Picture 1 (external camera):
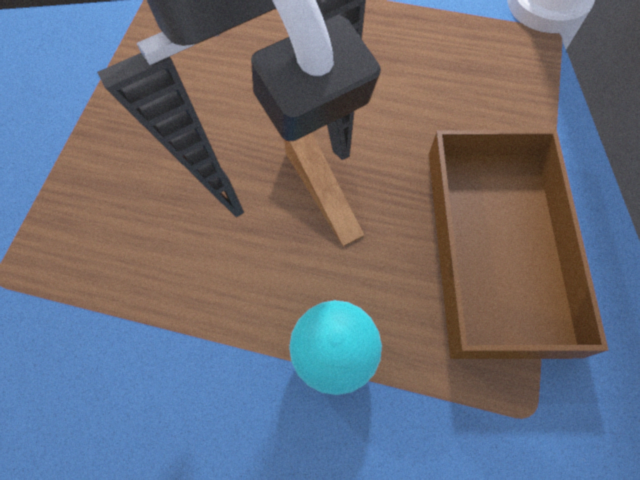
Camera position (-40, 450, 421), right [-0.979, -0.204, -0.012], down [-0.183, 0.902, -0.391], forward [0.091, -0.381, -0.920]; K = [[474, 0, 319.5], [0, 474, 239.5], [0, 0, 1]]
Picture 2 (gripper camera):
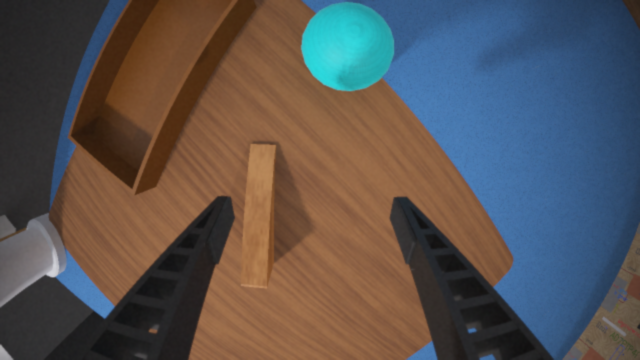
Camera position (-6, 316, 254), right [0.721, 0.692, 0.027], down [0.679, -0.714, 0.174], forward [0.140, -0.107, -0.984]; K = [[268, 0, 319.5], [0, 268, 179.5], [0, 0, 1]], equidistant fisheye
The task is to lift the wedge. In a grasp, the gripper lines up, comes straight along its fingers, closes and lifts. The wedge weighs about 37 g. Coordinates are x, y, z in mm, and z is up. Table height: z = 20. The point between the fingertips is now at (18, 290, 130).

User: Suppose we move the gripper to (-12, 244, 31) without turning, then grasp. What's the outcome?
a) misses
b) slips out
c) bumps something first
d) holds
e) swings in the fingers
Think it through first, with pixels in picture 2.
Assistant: Open fingertips: (209, 189) and (295, 190)
Their height above the table: 11 mm
Way in: clear.
The fingers overlap it by 13 mm from their tips.
Width at the pads: 22 mm
Once gripped, the pads press on it head-on.
Weight: about 37 g
Center of mass: (259, 230)
The pads can hold that.
Answer: d

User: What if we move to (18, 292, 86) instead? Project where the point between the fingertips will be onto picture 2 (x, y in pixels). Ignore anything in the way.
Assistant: (314, 186)

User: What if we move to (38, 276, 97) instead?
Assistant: (320, 229)
